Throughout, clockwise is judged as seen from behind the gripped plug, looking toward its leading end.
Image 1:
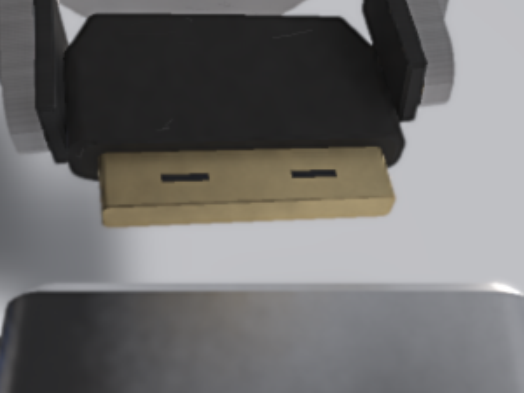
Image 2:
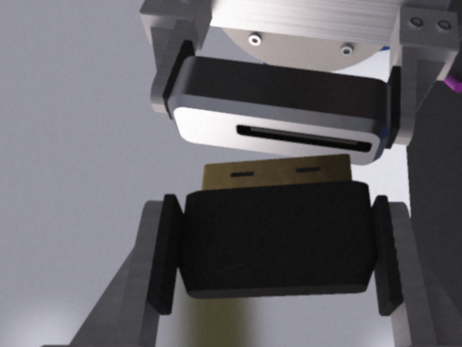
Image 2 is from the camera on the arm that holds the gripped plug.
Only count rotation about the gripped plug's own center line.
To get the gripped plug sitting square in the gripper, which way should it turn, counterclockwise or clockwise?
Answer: Clockwise

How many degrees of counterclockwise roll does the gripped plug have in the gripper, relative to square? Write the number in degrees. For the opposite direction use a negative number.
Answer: 8
